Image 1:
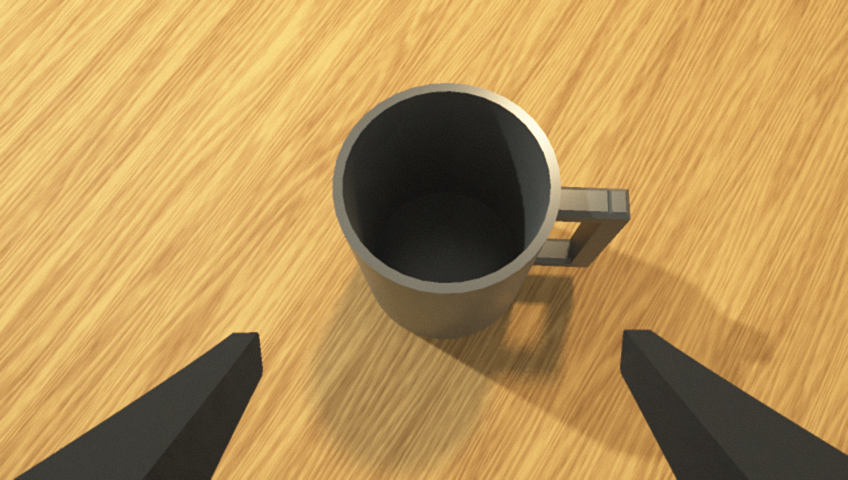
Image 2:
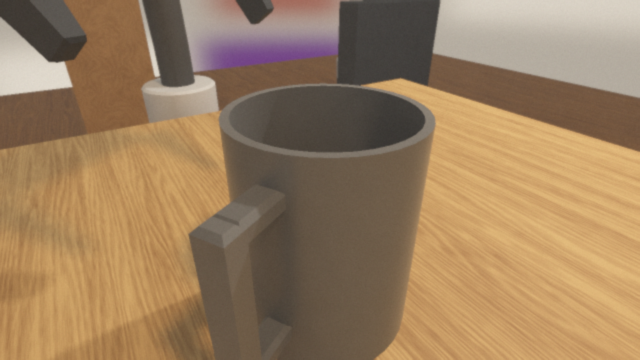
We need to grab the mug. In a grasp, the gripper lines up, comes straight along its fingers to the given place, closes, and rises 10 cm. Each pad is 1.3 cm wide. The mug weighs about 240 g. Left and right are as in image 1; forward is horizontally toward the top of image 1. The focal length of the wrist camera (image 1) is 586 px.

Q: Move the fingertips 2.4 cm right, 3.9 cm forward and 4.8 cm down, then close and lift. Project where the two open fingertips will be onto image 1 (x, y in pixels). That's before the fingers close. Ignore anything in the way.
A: (370, 263) and (636, 260)

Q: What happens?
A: A finger hits the mug on the way in.

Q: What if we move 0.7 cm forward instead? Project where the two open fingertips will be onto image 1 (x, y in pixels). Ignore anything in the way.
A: (263, 328) and (618, 325)

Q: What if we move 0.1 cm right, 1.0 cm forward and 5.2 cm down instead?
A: (306, 342) and (578, 340)
